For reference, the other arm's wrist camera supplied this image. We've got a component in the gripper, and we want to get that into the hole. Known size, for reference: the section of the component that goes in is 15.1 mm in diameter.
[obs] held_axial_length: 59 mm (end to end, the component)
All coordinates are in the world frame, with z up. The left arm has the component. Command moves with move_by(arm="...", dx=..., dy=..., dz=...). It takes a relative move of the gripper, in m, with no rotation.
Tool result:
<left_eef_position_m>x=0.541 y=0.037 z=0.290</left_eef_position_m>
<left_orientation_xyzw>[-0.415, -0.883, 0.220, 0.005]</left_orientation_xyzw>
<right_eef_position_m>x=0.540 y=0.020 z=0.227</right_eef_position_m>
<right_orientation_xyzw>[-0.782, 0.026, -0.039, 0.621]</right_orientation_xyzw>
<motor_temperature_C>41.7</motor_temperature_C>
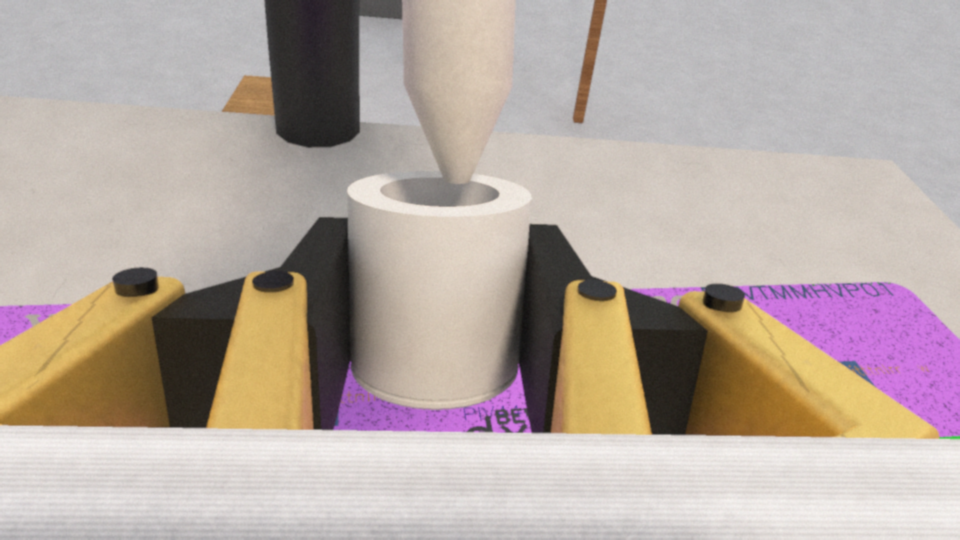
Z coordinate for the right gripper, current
0.227
